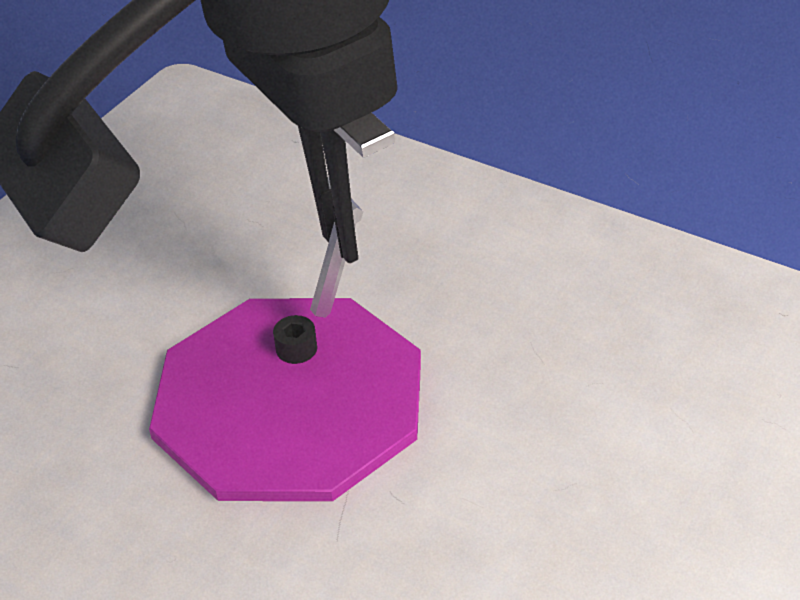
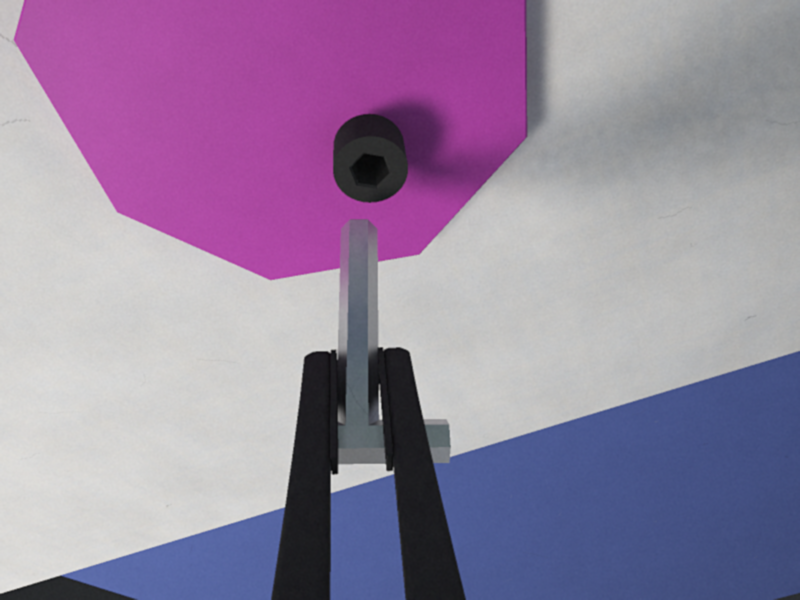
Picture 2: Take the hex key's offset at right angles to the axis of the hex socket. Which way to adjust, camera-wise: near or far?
Near.

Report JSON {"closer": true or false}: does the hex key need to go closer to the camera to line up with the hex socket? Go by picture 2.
{"closer": true}

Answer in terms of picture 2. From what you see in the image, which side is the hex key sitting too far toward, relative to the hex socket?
The left

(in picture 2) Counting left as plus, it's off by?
4 mm

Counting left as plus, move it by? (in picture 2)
-4 mm

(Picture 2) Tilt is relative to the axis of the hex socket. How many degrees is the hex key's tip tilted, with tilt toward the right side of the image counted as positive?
3°

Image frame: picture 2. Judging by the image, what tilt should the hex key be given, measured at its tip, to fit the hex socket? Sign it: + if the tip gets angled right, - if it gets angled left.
-3°

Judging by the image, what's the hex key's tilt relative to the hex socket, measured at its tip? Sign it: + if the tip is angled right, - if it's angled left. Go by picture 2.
3°

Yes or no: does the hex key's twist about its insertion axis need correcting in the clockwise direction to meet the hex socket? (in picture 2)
Yes

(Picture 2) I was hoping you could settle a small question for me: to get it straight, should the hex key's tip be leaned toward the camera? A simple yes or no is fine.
No

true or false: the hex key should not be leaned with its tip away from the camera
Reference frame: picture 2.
false

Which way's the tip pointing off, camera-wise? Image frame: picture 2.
Toward the camera.
